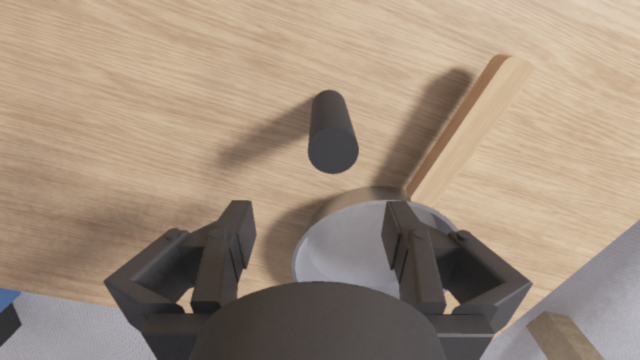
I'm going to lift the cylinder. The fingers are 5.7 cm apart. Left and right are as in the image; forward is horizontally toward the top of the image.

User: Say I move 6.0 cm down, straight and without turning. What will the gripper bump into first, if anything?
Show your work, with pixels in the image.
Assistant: Path of the gripper's tip: [318, 218] to [319, 158]
Height above the table: 11.3 cm to 5.3 cm
Nothing is in the way.
Answer: Nothing
